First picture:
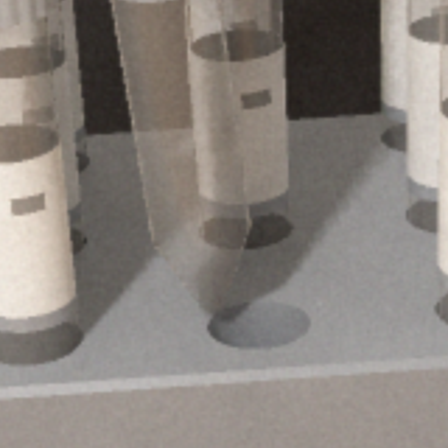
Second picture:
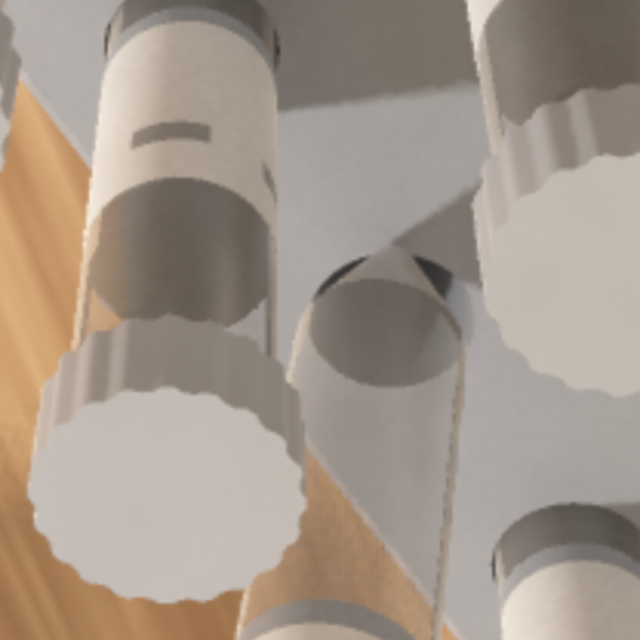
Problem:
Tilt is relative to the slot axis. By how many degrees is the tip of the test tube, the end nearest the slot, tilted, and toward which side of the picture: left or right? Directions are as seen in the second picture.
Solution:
7° to the right

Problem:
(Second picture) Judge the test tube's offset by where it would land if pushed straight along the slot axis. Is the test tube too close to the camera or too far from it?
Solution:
Too close

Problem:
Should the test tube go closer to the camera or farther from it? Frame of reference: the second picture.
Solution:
Farther
